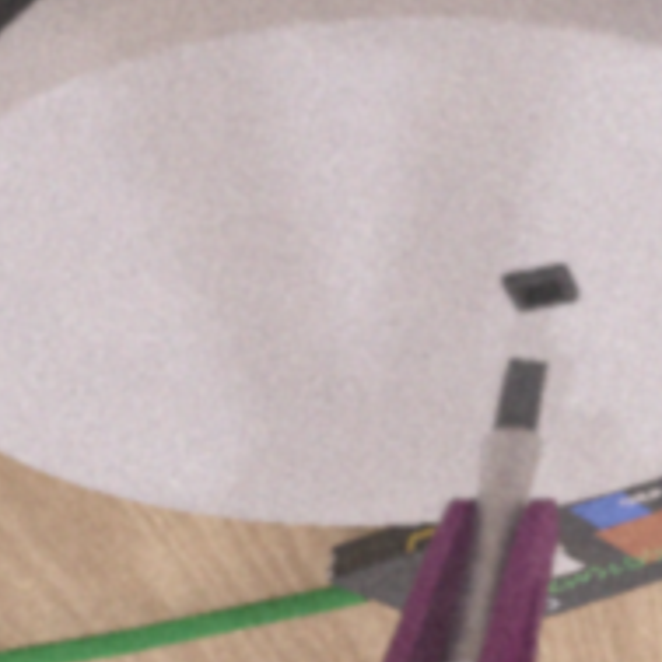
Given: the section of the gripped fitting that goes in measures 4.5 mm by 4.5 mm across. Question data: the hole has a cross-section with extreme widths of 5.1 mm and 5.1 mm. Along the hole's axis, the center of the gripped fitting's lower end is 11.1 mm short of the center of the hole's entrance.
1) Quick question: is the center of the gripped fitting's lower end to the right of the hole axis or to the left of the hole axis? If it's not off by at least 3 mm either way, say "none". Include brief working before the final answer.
Tip at (525, 368), hole at (540, 294)
Gap along the axis ≈ 11.1 mm
Pushed straight in, it lands at (532, 277)
Its miss has a component of 9.0 px left
Scale that way ≈ 8.16 px/mm
Offset = 9.0 / 8.16 = 1.1 mm
Answer: none
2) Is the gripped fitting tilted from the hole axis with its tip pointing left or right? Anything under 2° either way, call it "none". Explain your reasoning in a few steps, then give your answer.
Tip at (525, 368)
20 mm back along its center line: (490, 564)
If it were straight, that would be at (509, 564)
The difference has a component of 19.4 px left
At about 10.07 px/mm, that's 19.4 / 10.07 = 1.9 mm
Its back end leans asin(1.9 / 20) = 5° that way, so its tip points right
Answer: right
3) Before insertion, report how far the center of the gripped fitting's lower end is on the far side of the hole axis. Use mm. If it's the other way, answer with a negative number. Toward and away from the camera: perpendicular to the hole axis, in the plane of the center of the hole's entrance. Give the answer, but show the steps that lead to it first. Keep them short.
Tip at (525, 368), hole at (540, 294)
Gap along the axis ≈ 11.1 mm
Pushed straight in, it lands at (532, 277)
Its miss has a component of 17.5 px to the near side
Scale that way ≈ 4.17 px/mm
Offset = 17.5 / 4.17 = 4.2 mm
Answer: -4.2
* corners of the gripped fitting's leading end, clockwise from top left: (510, 356), (548, 361), (540, 379), (502, 374)
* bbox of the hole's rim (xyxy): [515, 280, 565, 307]
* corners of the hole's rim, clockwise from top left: (515, 288), (555, 280), (565, 300), (525, 307)
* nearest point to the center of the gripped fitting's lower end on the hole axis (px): (533, 384)
